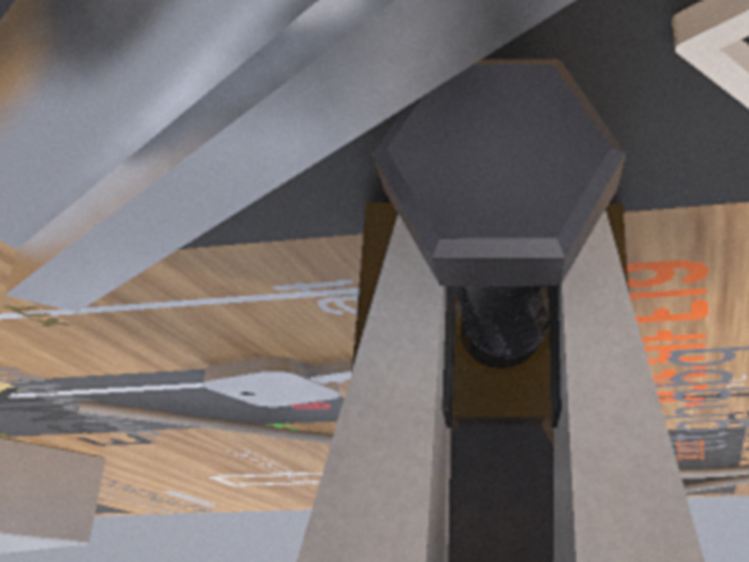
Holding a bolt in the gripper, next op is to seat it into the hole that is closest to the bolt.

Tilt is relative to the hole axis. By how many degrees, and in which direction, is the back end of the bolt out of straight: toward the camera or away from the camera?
4°, toward the camera
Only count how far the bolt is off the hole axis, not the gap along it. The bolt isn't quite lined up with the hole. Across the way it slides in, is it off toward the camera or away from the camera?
toward
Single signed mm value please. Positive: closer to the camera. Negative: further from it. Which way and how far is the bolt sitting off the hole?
1.5
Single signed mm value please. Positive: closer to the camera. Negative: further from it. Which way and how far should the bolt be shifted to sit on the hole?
-1.5
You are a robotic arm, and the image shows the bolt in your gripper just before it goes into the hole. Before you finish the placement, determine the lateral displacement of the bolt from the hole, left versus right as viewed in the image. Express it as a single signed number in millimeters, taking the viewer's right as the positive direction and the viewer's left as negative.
+0.9 mm
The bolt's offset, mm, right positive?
0.9 mm
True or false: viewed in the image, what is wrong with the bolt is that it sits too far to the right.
True
